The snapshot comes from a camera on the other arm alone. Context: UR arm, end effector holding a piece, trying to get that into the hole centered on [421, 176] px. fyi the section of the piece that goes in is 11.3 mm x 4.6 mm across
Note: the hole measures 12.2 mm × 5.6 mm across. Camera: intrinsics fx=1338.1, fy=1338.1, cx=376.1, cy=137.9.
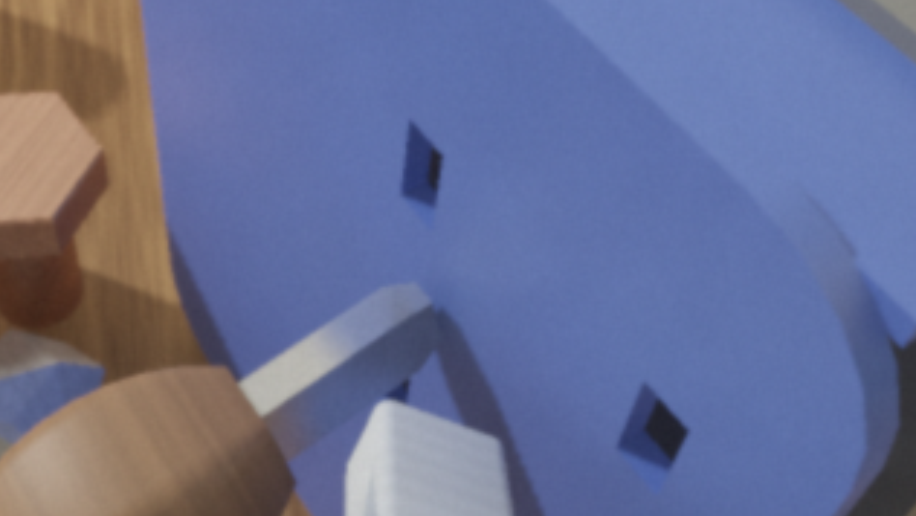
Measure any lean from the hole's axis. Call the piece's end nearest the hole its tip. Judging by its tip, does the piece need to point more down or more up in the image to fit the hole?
down
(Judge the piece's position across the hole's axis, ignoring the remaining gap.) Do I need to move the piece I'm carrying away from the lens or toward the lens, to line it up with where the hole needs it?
I need to move it toward the lens.
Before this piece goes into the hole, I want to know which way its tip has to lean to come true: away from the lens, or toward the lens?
Away from the lens
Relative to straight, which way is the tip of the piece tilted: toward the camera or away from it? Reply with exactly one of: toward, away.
toward
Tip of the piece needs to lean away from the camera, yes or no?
Yes
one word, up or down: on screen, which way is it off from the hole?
down
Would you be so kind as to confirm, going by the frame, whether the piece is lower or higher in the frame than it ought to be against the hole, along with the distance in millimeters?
Lower, 12.5 mm
